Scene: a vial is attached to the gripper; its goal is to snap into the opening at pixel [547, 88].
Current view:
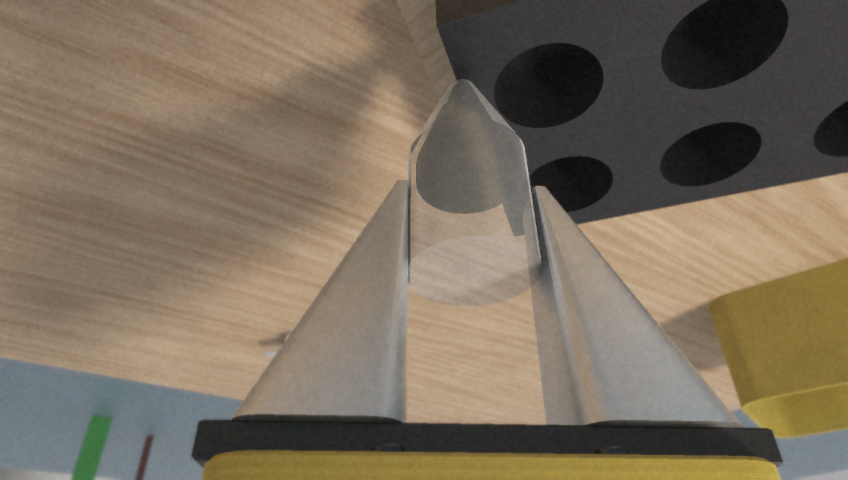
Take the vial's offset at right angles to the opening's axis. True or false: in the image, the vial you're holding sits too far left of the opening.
True
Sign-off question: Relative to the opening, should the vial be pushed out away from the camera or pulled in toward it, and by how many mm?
Out away from the camera, 7.5 mm
